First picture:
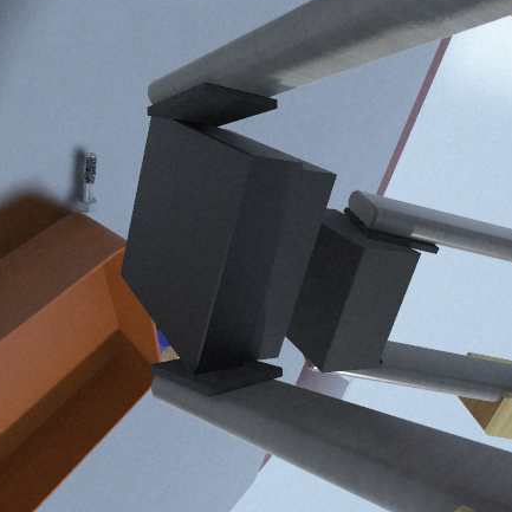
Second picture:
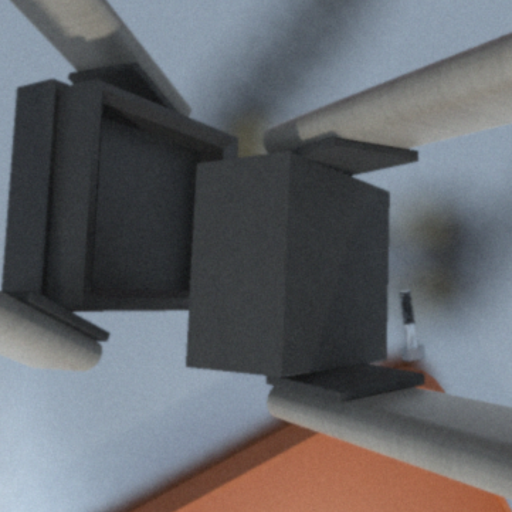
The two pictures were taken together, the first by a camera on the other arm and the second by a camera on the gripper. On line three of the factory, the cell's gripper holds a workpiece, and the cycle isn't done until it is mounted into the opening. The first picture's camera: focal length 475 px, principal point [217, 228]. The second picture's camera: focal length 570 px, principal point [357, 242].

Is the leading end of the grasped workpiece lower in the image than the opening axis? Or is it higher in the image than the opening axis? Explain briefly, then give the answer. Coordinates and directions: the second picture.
Leading end at [257, 270], opening at [173, 207]
Gap along the axis ≈ 24.2 mm
Pushed straight in, it lands at [172, 271]
Its miss has a component of 64.0 px toward the bottom of the picture
Scale that way ≈ 4.26 px/mm
Offset = 64.0 / 4.26 = 15.0 mm
Final answer: lower
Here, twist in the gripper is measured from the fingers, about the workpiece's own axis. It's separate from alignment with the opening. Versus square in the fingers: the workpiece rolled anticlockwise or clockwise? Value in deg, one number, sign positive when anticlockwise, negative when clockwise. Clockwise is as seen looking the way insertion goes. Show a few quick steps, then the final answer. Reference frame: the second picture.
Across its leading end, its midline runs from [253, 359] to [260, 183]
Square in the fingers, that would run from [257, 359] to [256, 182]
So it's rolled about 5° clockwise
Final answer: -5
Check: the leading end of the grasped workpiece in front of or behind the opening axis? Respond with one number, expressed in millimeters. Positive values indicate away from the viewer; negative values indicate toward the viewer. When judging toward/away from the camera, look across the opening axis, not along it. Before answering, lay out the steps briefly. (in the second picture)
The second picture: leading end at [257, 270], opening at [173, 207]
The first picture: leading end at [301, 281], opening at [251, 233]
Let g be the gap along the axis, d the offset away from the second picture's camera, and s the offset downward in the second picture
s ≈ 15.0 mm
In the second picture it looks 15.6 mm out along the axis: 0.72 g + 0.69 d - 0.05 s = 15.6
In the first picture it looks 16.0 mm out along the axis: 0.81 g - 0.52 d - 0.28 s = 16.0
Solving: g = 24.0 mm, d = -1.4 mm
Final answer: -1.4
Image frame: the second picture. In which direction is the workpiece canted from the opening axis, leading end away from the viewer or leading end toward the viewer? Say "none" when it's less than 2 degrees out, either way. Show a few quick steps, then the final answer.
If it were straight, the workpiece would be seen about 54° from end-on
It's seen about 50° from end-on
Its back end leans 54 - 50 = 4° toward the viewer, so its leading end points away from the viewer
Final answer: away
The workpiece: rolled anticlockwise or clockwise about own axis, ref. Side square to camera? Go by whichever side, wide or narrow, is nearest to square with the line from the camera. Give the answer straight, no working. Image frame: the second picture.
clockwise
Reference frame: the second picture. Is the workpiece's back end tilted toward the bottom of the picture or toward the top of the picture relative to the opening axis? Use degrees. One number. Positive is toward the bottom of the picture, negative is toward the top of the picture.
0
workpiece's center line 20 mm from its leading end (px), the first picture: [350, 283]
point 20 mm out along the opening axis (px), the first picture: [307, 236]
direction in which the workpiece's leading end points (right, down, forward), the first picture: [-0.87, -0.08, -0.48]
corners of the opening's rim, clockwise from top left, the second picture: [110, 101], [229, 147], [224, 291], [99, 287]
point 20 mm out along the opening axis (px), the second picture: [241, 201]
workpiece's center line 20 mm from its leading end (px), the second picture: [335, 269]
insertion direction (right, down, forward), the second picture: [-0.90, 0.04, 0.44]
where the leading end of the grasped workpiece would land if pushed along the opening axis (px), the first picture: [236, 282]
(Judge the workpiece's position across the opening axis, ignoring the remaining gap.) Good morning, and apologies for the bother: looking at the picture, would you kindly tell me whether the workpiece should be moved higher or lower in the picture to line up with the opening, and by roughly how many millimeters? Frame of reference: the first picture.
Higher, by 13.5 mm
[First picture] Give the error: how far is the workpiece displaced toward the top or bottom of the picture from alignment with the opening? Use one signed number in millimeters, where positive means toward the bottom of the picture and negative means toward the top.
+13.5 mm
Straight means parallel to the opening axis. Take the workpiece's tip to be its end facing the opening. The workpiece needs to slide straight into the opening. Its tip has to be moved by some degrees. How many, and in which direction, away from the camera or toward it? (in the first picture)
3 degrees, toward the camera.
